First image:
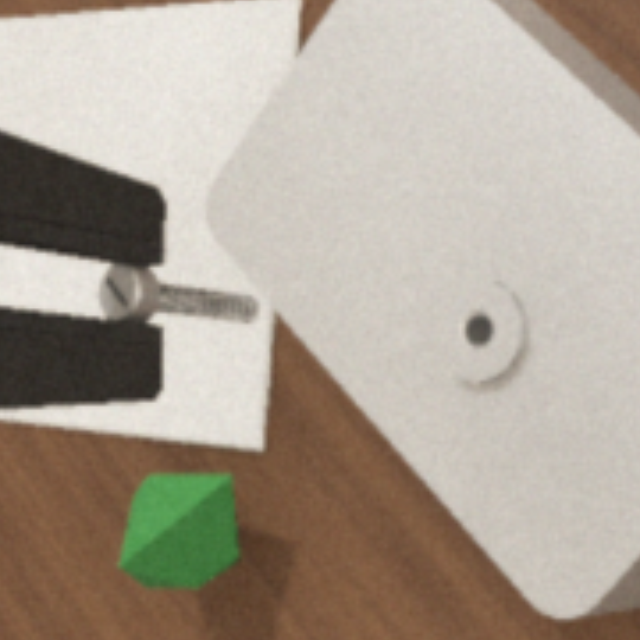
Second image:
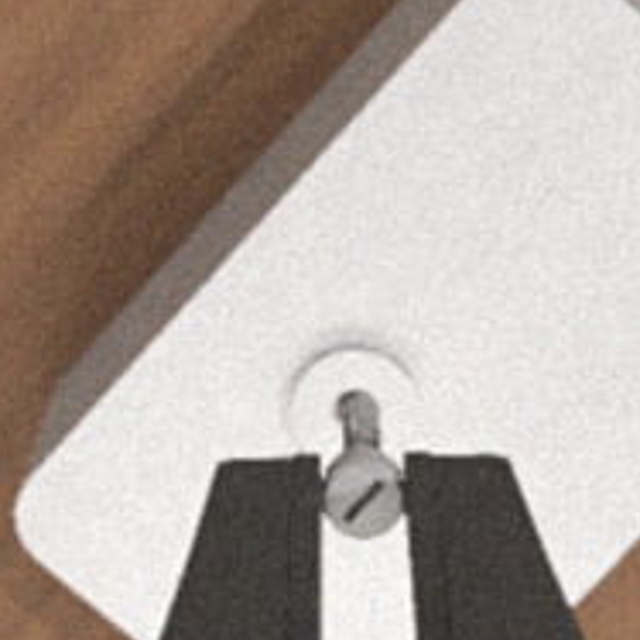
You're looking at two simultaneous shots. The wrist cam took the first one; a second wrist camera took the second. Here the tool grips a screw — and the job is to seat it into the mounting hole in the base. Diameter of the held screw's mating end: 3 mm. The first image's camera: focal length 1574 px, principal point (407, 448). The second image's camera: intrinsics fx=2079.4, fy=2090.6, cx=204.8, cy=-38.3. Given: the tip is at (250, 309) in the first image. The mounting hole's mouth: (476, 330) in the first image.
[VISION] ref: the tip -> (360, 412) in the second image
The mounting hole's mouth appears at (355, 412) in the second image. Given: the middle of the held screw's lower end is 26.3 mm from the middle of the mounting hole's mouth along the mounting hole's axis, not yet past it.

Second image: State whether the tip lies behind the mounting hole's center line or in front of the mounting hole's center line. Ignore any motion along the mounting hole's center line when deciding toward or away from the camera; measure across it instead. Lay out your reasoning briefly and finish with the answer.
The second image: tip at (360, 412), mounting hole at (355, 412)
The first image: tip at (250, 309), mounting hole at (476, 330)
Let g be the gap along the axis, d the offset away from the second image's camera, and s the offset to the right in the second image
s ≈ 0.4 mm
In the second image it looks 0.0 mm out along the axis: 0.39 g + 0.92 d = 0.0
In the first image it looks 23.2 mm out along the axis: 0.52 g - 0.84 d + 0.14 s = 23.2
Solving: g = 26.4 mm, d = -11.2 mm
Final answer: In front
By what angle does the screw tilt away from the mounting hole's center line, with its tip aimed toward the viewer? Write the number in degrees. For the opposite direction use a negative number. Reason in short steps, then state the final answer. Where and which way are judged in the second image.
If it were straight, the screw would be seen about 23° from end-on
It's seen about 19° from end-on
Its rear end leans 23 - 19 = 4° toward the viewer, so its tip points away from the viewer
Final answer: -4
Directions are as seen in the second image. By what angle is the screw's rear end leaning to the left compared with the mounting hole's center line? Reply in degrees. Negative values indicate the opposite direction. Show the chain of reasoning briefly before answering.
Tip at (360, 412)
10 mm back along its center line: (362, 458)
If it were straight, that would be at (362, 468)
The difference has a component of 0.3 px to the left
At about 13.87 px/mm, that's 0.3 / 13.87 = 0.0 mm
Its rear end leans asin(0.0 / 10) = 0° that way
Final answer: 0
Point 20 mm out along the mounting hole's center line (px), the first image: (375, 314)
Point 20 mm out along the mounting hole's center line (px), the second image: (358, 512)
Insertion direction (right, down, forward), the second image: [0.06, -0.19, 0.98]
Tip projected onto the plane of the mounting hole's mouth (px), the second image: (356, 292)
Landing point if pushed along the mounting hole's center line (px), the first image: (392, 330)
